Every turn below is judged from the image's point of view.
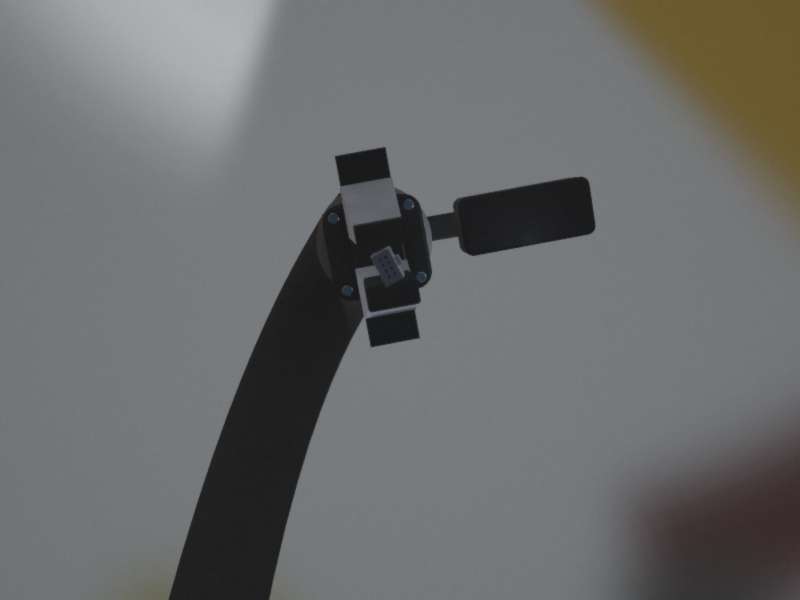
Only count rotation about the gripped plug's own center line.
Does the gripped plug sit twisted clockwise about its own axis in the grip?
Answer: no

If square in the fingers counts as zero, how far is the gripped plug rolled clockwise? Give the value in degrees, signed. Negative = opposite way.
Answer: -18
